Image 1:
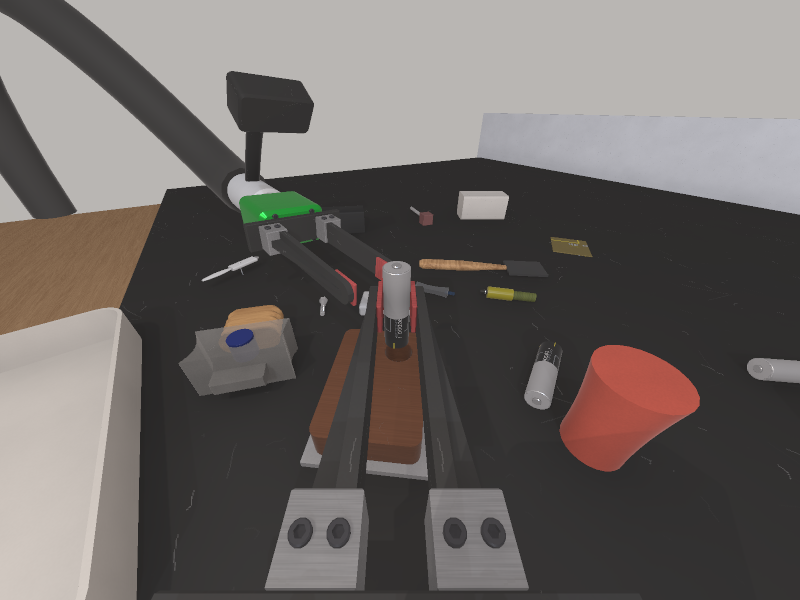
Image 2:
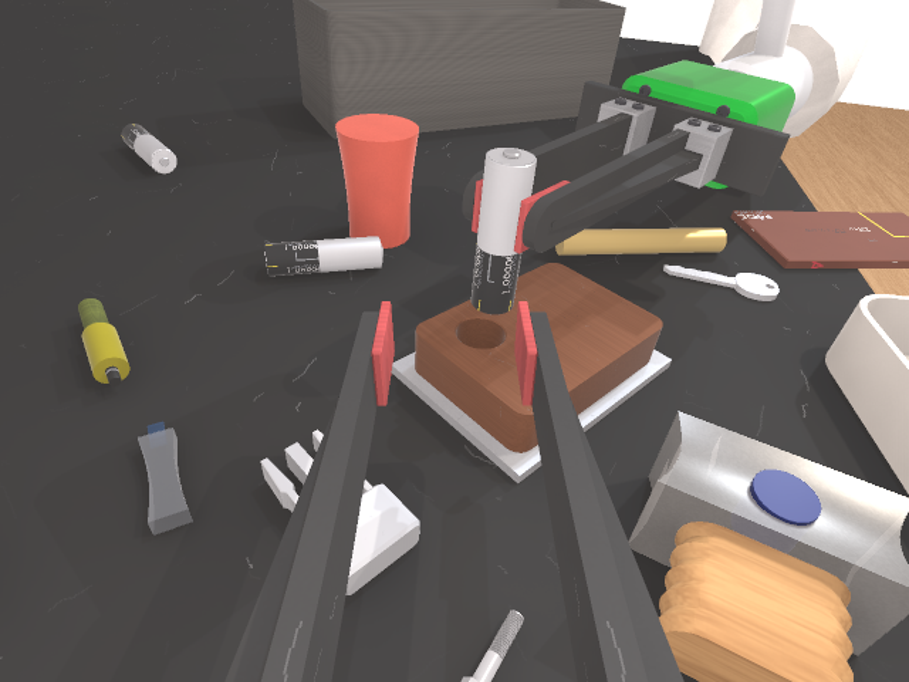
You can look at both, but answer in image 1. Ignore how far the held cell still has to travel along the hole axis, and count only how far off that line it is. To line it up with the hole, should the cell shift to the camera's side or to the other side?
the other side
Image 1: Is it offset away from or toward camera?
Toward
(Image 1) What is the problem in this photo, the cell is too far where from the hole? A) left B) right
A
